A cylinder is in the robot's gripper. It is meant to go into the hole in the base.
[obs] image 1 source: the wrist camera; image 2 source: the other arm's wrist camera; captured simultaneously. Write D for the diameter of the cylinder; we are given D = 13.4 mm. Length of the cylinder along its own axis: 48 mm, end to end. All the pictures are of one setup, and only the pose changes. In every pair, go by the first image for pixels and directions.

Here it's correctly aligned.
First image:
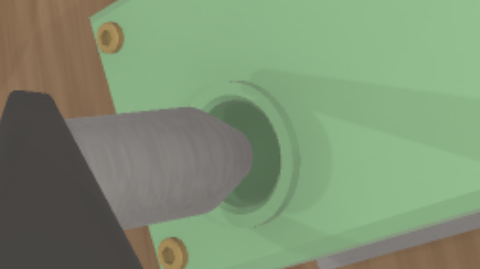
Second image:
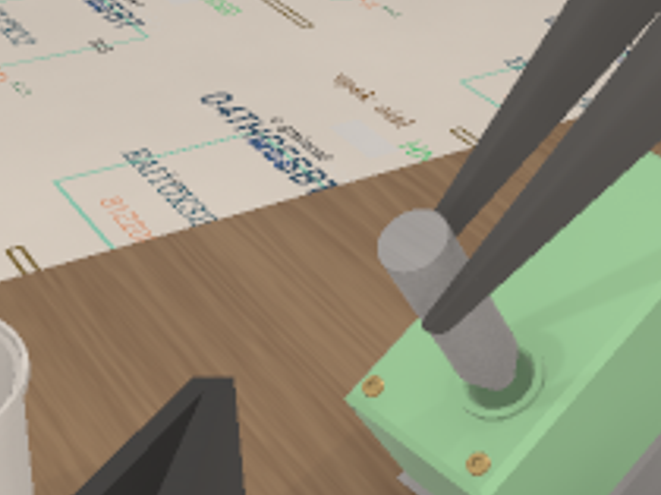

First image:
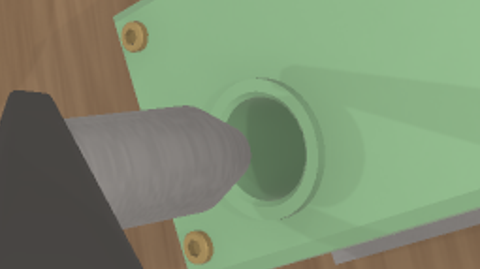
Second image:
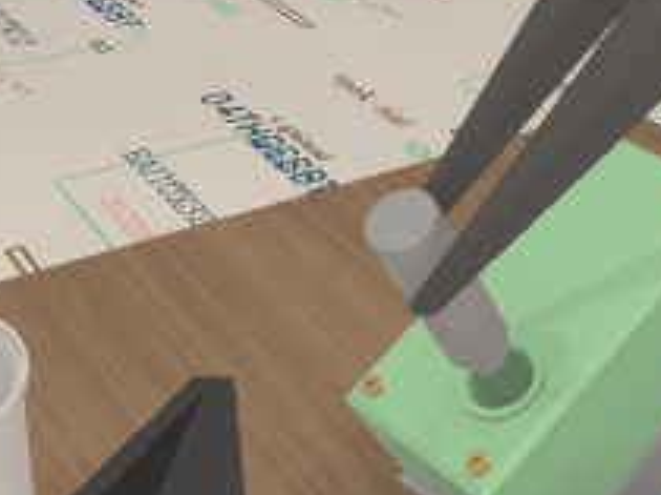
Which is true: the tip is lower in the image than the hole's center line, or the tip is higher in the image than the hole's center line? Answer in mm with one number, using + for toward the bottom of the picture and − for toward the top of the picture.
-0.2
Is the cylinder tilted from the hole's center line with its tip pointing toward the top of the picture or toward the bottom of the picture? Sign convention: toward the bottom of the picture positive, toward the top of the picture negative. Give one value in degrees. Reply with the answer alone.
-0.2
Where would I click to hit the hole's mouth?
(259, 149)
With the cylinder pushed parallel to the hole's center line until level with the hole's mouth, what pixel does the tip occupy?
(259, 147)
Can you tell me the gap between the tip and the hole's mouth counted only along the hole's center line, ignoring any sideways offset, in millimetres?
6.0 mm

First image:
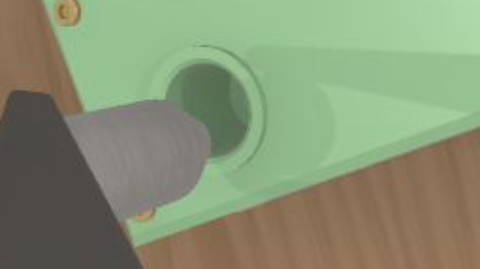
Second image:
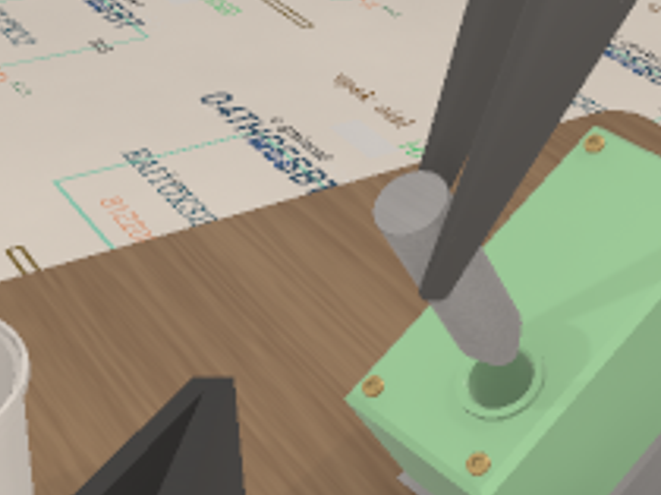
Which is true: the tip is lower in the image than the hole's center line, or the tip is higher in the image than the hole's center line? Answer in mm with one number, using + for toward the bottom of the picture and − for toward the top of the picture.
3.5
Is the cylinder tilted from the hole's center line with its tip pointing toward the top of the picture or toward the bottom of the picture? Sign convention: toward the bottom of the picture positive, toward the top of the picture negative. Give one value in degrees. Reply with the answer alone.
1.2
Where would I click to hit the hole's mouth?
(203, 111)
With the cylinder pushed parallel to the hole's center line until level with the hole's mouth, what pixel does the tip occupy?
(224, 130)
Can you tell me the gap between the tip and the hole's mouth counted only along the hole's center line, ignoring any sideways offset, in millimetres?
10.3 mm

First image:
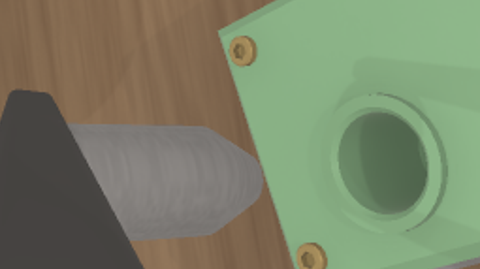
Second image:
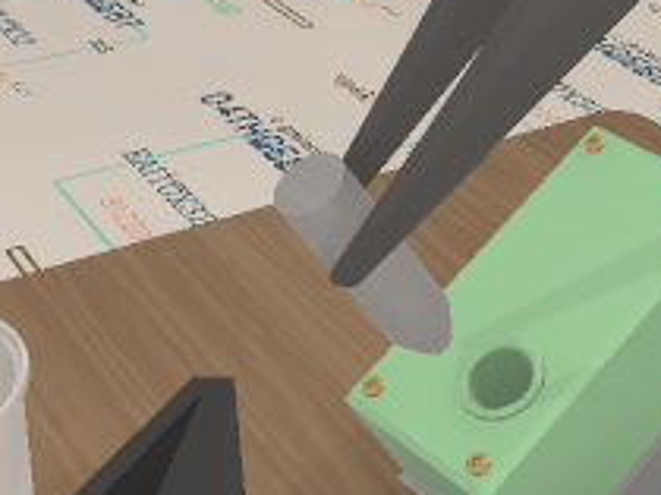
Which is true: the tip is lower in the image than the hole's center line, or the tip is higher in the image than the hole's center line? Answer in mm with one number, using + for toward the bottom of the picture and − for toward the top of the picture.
-1.1
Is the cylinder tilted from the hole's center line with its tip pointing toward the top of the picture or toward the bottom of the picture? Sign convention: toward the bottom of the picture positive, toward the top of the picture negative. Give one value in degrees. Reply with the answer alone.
5.8
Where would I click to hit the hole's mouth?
(378, 163)
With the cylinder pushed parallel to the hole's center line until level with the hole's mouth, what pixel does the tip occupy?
(338, 162)
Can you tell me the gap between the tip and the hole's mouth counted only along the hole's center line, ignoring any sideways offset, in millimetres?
20.9 mm
